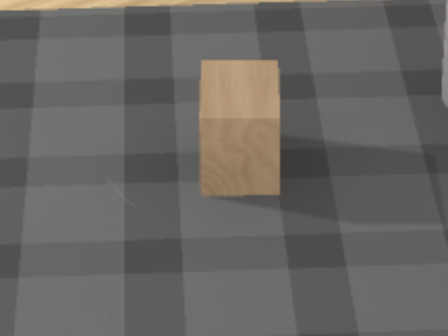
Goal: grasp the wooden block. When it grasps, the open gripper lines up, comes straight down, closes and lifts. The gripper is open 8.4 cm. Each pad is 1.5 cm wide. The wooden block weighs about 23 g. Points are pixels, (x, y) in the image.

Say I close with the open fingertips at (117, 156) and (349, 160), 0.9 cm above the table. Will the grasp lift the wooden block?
Yes.
